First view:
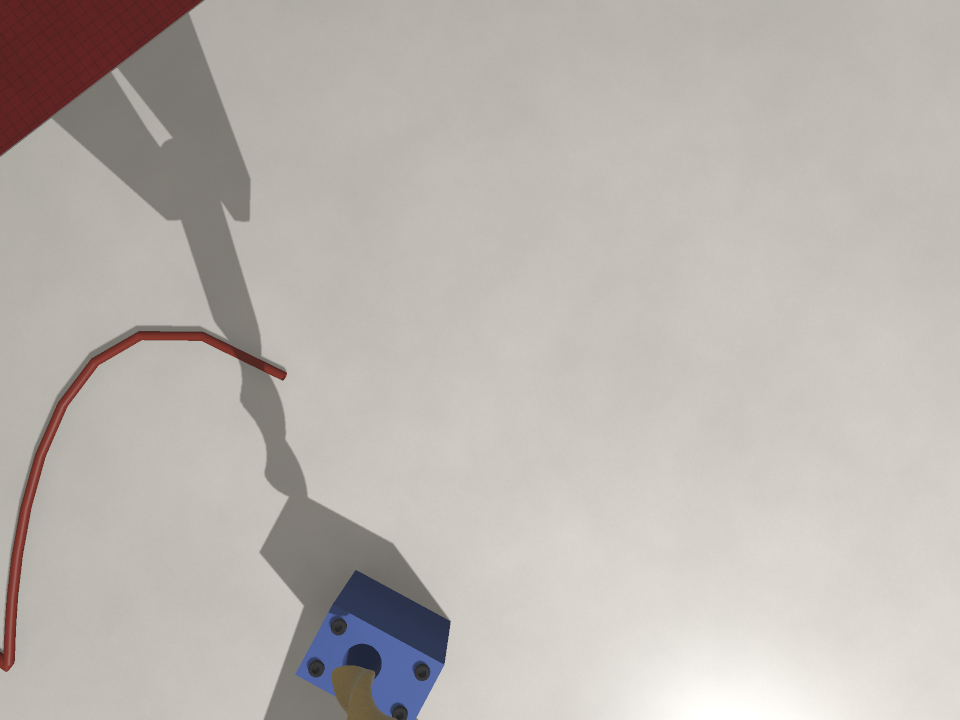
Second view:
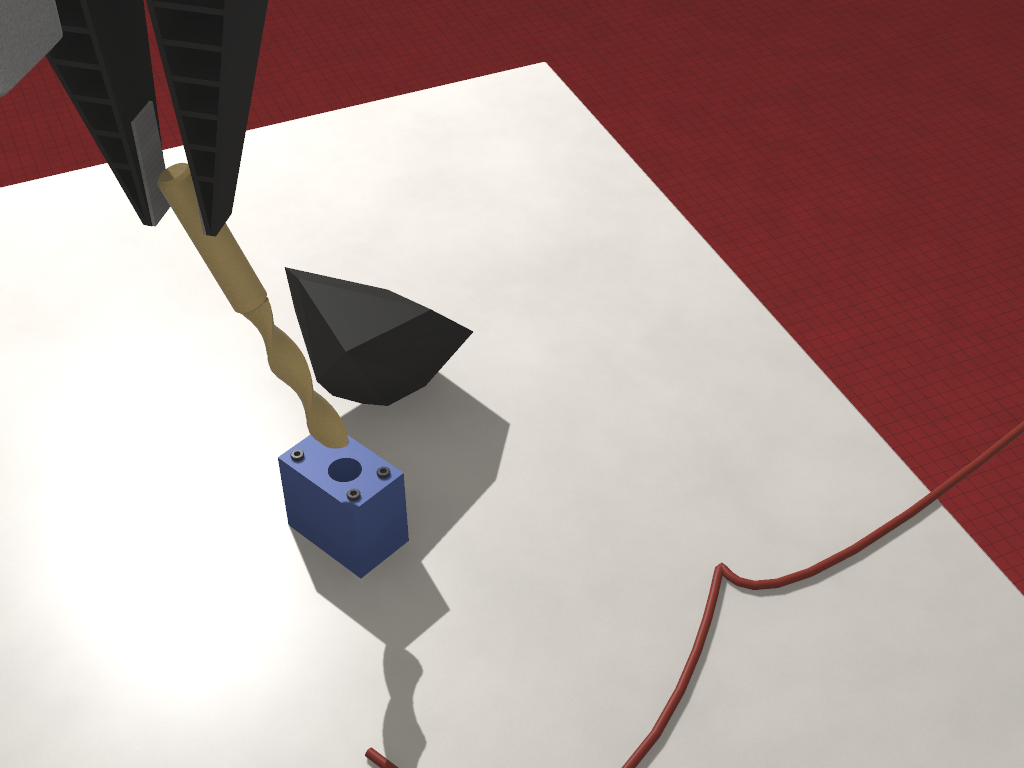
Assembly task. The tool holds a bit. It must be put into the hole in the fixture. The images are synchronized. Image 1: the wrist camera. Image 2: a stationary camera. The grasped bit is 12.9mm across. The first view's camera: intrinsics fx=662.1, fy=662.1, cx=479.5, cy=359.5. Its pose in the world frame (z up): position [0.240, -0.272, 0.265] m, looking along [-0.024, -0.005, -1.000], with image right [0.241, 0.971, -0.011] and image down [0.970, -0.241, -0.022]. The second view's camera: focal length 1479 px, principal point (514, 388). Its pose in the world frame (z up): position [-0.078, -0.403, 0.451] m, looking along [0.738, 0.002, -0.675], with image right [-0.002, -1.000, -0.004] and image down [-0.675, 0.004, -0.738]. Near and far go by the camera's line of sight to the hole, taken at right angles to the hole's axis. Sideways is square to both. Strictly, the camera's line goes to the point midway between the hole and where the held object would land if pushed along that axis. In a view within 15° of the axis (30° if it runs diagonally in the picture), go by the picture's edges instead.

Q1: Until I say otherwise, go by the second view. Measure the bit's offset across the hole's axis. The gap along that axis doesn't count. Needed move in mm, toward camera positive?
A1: -4.1 mm
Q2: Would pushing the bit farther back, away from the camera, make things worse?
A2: No
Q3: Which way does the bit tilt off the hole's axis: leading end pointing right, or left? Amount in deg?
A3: right, 19°
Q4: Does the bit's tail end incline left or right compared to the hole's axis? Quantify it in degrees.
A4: left, 19°
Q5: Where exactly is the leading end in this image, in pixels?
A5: (335, 442)
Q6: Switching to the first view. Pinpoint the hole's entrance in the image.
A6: (362, 663)
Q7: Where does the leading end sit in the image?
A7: (352, 675)
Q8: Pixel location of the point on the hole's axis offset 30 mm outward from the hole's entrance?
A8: (342, 708)
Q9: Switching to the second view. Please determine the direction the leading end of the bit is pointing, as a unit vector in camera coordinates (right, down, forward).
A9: [0.35, 0.72, 0.60]
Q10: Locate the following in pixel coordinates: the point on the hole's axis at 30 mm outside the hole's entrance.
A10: (338, 413)
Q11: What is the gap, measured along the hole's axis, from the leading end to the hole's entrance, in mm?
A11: 19.1 mm
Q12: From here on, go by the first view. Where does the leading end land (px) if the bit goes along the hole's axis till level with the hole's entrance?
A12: (363, 649)
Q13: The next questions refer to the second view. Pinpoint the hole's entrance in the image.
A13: (344, 469)
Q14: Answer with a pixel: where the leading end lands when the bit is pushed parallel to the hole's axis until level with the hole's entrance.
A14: (339, 478)
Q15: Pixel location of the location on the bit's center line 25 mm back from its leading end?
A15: (307, 395)
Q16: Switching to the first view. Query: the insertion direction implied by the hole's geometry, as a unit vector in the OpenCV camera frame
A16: [0.01, 0.02, 1.00]
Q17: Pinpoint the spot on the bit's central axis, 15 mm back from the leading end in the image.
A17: (360, 695)
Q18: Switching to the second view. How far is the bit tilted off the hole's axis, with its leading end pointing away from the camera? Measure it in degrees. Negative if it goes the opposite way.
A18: -6
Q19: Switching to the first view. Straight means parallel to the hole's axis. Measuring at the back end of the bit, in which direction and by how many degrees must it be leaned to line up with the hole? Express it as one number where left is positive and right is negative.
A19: +18°
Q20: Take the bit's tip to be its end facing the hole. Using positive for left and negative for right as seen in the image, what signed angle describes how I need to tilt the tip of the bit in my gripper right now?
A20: -18°
